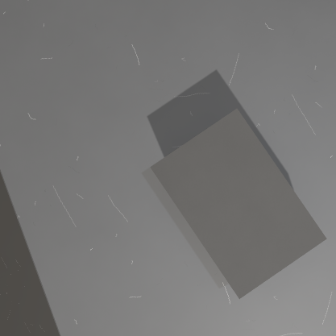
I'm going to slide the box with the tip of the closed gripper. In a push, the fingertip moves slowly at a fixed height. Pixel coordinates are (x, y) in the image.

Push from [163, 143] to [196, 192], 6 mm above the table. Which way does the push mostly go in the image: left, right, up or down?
down

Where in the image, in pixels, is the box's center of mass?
[239, 203]

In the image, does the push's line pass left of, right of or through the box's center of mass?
Left of it

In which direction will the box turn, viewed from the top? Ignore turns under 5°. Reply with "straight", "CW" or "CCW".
CCW
